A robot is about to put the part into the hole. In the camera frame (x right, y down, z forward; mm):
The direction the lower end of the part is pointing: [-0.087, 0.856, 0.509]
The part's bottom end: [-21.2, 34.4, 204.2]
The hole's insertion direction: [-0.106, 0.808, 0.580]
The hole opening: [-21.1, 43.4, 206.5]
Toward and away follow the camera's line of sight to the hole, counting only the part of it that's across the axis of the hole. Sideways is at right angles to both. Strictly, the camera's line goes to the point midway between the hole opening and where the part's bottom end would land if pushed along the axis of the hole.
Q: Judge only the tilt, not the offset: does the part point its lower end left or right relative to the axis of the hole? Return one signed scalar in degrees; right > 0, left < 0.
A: 1
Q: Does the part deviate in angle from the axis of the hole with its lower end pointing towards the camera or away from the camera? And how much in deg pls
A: Towards, 5°
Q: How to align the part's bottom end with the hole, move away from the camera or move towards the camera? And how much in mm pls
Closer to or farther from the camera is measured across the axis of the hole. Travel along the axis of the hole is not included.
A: Towards, 3.4 mm
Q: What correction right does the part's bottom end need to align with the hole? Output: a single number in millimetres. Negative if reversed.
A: 0.8
